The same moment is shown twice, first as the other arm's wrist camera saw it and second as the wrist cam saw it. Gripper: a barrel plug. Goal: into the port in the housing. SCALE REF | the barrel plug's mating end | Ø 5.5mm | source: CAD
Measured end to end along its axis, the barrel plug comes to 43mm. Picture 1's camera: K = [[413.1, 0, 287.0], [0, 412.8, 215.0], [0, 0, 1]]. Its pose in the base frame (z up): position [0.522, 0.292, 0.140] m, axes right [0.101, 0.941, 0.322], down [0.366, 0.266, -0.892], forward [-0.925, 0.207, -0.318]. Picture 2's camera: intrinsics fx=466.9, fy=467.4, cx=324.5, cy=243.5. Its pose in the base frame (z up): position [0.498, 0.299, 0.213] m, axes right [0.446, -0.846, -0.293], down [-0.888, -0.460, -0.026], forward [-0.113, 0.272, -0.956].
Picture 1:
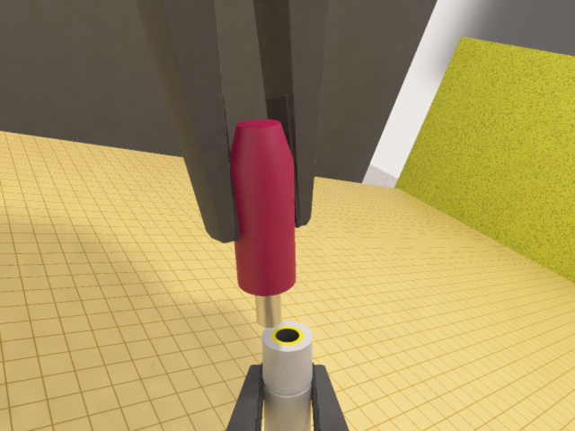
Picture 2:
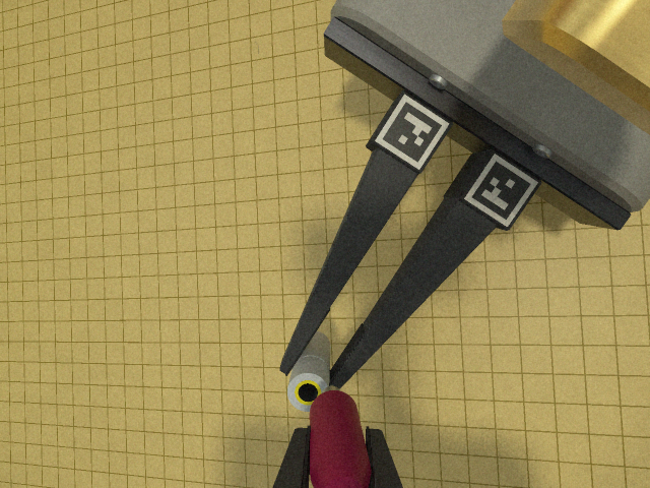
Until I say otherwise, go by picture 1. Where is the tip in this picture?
(269,322)
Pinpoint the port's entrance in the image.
(287,335)
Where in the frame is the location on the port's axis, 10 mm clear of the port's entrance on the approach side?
(287,298)
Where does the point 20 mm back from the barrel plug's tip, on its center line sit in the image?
(264,240)
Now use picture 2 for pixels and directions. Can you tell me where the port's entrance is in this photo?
(308,392)
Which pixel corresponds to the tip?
(331,394)
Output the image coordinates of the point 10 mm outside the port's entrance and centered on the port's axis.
(305,410)
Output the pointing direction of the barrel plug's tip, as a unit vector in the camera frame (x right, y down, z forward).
[-0.04, -0.11, 0.99]
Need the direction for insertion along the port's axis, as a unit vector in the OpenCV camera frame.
[0.03, -0.17, 0.99]
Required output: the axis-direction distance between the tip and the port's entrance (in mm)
8.0
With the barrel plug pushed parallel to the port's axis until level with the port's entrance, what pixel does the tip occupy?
(331,380)
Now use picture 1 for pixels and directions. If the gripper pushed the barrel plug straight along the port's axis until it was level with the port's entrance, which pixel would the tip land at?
(269,353)
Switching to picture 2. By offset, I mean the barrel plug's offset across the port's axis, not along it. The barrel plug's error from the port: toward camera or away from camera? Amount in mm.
Toward camera, 4.3 mm.
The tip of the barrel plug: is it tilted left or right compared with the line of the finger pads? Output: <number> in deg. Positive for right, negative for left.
-3.8
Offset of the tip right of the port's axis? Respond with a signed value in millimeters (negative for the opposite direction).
6.6
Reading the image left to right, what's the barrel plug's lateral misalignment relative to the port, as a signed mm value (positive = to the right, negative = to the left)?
+6.6 mm
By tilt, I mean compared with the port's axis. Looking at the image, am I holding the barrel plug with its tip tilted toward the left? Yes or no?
Yes
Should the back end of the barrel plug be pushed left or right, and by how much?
Left, 3.5°
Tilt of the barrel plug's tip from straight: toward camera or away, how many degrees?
Away, 3.4°
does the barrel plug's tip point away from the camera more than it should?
yes
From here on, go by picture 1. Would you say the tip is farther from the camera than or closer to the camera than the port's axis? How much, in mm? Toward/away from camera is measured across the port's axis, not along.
6.8 mm closer
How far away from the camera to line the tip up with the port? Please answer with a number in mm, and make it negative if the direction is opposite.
6.8
